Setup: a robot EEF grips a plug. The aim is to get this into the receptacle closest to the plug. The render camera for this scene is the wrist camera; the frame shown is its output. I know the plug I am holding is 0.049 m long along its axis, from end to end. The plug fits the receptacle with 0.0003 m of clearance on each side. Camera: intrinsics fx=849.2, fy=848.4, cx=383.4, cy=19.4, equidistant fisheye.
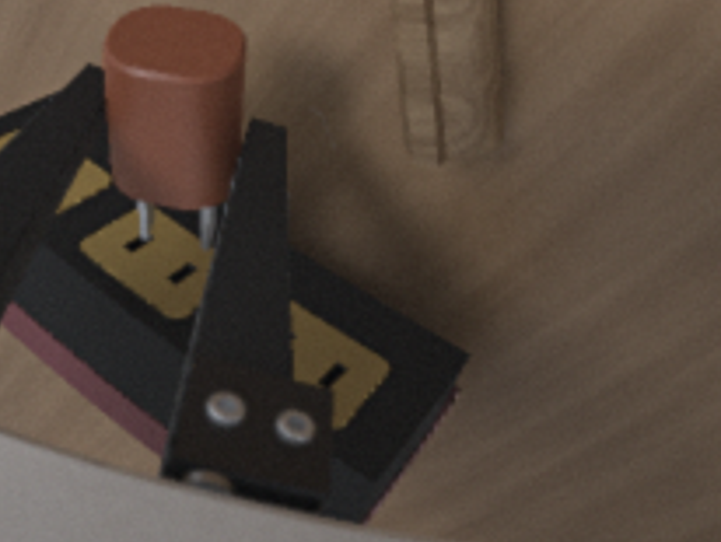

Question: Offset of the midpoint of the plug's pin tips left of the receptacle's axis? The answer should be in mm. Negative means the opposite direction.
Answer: -3
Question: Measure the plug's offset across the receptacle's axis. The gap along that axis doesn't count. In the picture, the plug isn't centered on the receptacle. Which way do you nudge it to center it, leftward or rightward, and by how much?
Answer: Leftward, 3 mm
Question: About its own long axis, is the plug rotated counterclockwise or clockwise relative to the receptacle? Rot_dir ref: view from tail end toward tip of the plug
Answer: Counterclockwise
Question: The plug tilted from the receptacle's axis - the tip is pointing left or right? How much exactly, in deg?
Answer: 8 degrees right
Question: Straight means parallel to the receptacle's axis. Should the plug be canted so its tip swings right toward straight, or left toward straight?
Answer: Left
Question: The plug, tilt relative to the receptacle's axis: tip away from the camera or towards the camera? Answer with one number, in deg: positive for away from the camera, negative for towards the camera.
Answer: 7
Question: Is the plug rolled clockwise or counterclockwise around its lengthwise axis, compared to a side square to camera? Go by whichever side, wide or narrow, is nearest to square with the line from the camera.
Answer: Clockwise
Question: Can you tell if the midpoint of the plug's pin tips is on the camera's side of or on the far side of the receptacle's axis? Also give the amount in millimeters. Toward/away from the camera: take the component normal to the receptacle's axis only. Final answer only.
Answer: 4 mm to the camera's side
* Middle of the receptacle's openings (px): [160, 257]
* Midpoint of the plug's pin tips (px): [178, 234]
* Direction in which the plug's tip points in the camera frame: [-0.14, 0.83, 0.54]
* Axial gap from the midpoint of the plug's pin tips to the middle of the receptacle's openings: 11 mm
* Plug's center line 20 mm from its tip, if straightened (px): [192, 159]
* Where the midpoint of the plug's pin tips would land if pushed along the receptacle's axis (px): [171, 271]
